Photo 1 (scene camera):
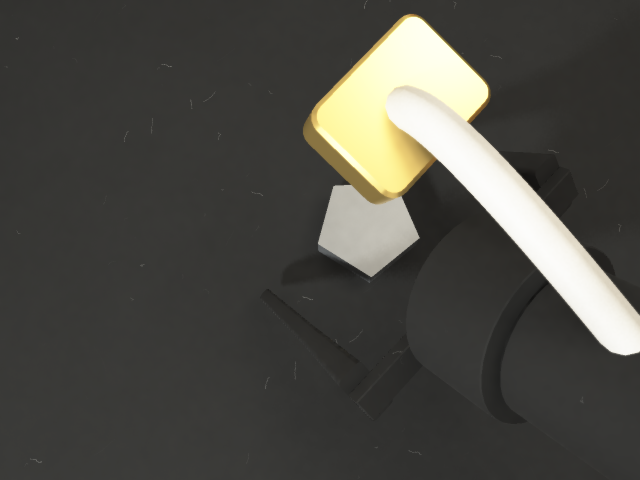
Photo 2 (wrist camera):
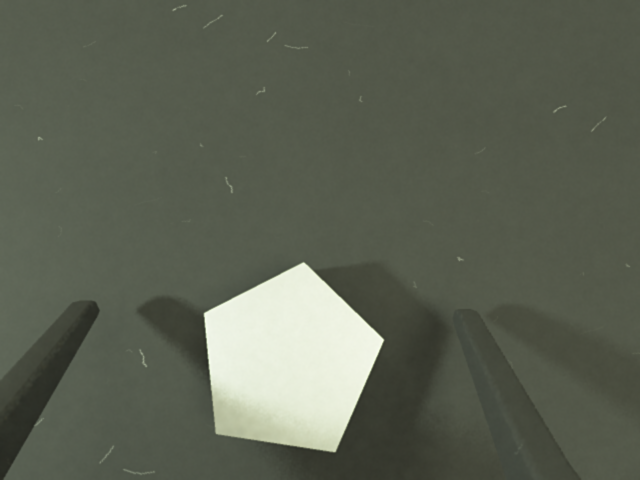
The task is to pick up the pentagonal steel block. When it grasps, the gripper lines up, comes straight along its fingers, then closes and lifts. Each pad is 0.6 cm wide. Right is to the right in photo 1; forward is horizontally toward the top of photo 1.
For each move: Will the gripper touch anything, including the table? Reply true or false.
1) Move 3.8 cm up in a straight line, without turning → false
